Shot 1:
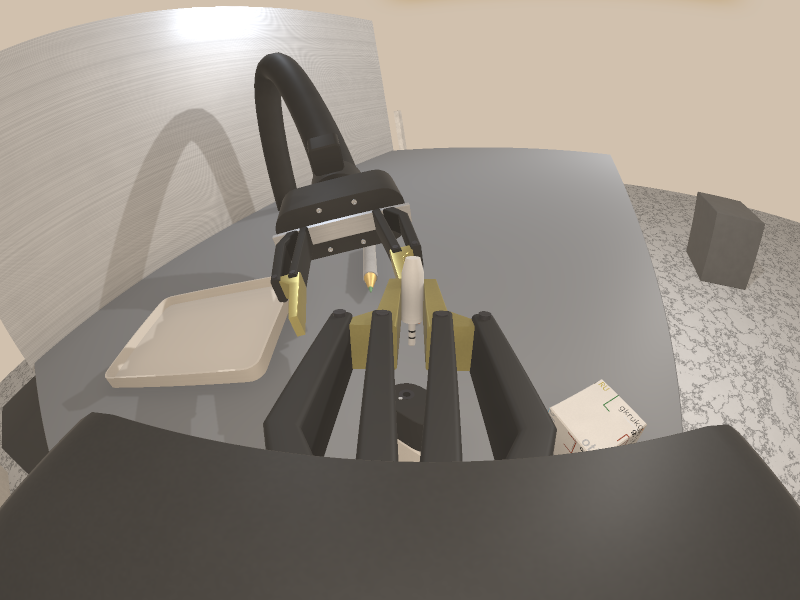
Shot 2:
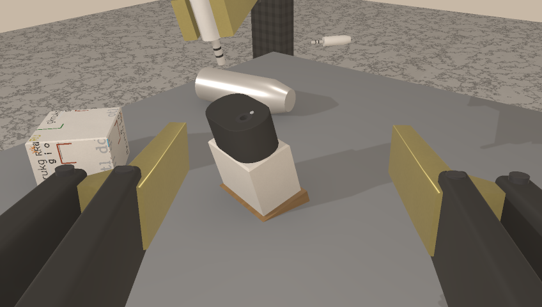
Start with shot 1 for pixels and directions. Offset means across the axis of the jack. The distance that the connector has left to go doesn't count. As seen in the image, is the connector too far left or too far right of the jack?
Too far right
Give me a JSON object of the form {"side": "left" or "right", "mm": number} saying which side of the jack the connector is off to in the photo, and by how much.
{"side": "right", "mm": 2}
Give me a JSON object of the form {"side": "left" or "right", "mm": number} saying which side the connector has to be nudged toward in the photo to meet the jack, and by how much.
{"side": "left", "mm": 2}
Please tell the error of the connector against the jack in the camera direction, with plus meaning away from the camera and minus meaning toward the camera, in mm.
+2 mm
